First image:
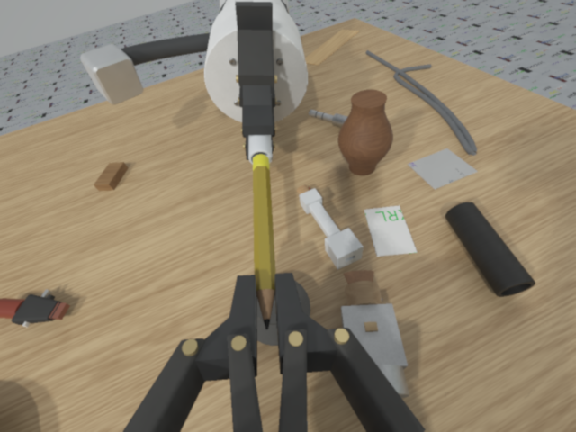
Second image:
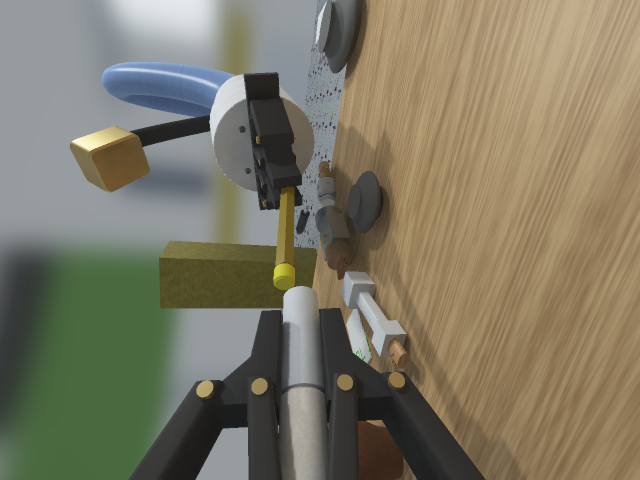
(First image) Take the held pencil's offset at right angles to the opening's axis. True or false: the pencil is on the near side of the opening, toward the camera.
True

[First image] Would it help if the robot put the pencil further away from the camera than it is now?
Yes
